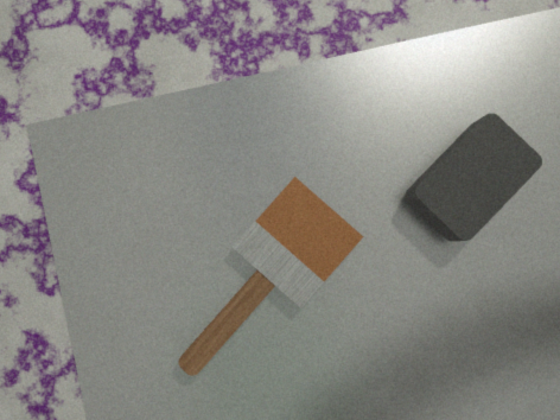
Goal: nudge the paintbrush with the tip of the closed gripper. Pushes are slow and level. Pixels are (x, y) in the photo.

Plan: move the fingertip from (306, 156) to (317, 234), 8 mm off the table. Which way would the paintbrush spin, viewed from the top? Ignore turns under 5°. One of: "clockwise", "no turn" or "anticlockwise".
clockwise
